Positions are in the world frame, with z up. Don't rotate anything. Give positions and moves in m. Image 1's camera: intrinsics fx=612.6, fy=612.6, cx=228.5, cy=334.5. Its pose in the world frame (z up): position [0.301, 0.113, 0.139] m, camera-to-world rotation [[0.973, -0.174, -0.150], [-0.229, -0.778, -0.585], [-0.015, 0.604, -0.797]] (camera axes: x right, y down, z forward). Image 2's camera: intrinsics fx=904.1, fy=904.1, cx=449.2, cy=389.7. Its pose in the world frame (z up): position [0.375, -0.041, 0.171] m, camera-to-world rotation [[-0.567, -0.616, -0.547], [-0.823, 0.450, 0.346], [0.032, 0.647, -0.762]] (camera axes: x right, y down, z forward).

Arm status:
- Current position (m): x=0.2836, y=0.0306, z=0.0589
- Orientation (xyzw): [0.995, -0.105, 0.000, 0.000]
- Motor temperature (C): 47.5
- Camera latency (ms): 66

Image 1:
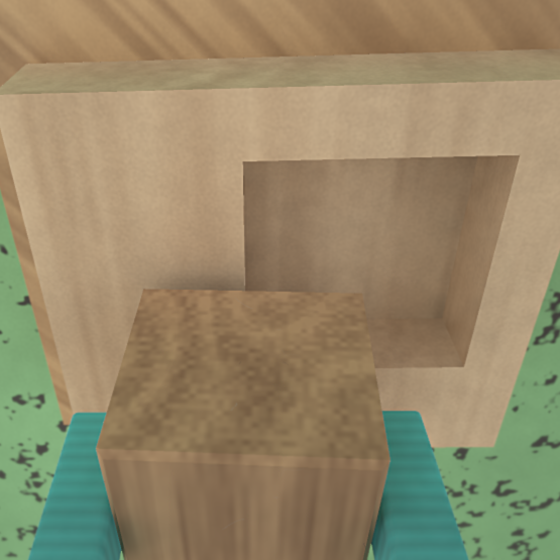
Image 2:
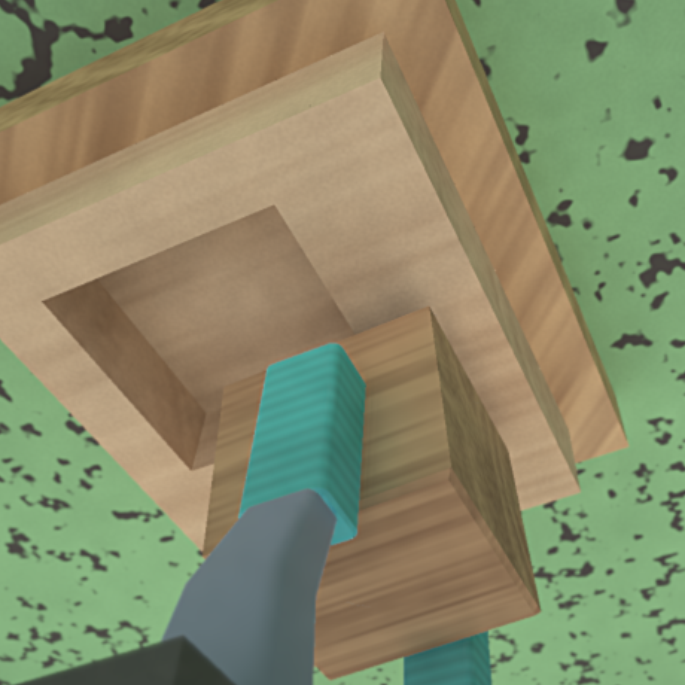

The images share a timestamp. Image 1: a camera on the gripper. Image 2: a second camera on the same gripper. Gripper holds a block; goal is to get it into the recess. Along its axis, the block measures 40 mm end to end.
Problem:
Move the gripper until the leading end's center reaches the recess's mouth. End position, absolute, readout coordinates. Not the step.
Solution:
x=0.3090, y=0.0449, z=0.0549
